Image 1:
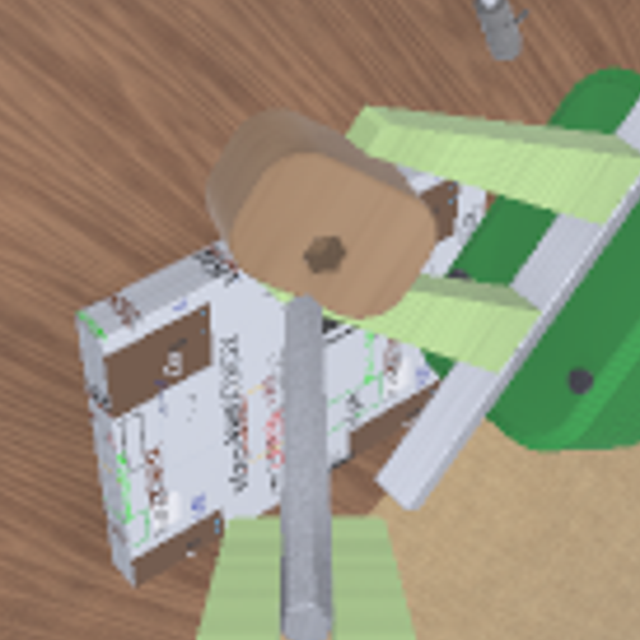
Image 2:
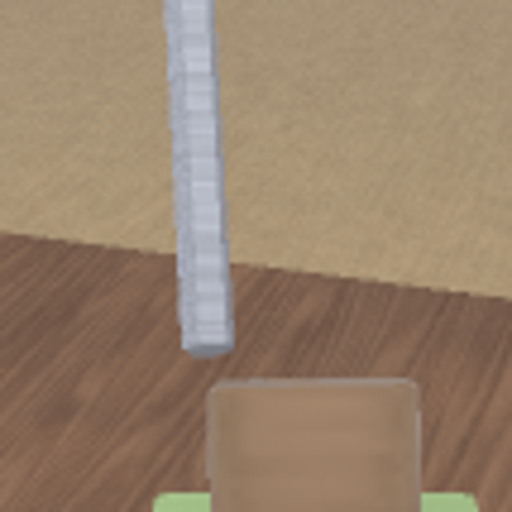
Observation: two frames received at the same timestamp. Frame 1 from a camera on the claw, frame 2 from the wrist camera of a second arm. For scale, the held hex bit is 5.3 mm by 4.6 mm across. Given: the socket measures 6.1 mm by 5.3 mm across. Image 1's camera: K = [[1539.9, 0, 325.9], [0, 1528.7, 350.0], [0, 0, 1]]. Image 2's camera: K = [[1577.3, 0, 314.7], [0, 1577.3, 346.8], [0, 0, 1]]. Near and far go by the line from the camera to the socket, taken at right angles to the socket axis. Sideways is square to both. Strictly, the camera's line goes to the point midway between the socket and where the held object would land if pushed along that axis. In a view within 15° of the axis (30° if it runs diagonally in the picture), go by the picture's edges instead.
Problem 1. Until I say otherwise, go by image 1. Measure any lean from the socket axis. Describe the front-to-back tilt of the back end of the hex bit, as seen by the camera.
Leaning toward the camera
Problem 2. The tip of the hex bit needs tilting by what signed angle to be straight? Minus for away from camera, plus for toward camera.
+12°
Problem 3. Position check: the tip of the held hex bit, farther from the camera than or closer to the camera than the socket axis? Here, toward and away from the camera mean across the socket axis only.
farther
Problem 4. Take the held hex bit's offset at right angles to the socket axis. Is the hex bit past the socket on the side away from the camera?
Yes
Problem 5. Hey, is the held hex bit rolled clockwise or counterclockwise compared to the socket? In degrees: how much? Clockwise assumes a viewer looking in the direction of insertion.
Hard to tell from this view: somewhere between 9 degrees clockwise and 24 degrees counterclockwise. I'd look again from closer, or from another side.
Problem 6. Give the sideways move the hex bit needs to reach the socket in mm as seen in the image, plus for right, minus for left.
+6.3 mm
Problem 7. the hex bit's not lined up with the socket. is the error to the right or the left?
to the left
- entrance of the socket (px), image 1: (325, 255)
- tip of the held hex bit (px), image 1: (303, 311)
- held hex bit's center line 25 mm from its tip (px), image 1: (304, 394)
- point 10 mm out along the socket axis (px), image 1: (346, 290)
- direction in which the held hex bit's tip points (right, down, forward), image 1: [-0.02, -0.43, 0.90]
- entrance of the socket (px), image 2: (284, 382)
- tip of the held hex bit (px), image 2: (208, 350)
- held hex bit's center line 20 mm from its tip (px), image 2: (198, 160)
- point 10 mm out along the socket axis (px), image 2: (283, 280)
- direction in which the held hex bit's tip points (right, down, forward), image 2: [0.07, 0.96, -0.26]
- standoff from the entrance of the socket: 3.2 mm
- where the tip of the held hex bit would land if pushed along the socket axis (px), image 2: (209, 383)
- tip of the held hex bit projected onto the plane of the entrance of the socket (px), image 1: (297, 299)
